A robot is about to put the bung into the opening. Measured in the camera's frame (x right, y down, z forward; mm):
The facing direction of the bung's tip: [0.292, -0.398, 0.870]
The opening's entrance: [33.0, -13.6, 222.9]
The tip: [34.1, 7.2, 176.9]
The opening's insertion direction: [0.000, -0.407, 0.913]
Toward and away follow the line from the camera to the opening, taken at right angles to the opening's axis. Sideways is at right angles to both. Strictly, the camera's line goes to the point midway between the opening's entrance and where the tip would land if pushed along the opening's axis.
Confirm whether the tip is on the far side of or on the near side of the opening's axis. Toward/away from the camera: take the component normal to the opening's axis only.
Far side

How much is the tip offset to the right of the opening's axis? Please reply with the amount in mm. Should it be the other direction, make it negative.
1

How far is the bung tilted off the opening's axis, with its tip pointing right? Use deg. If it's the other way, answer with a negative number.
16
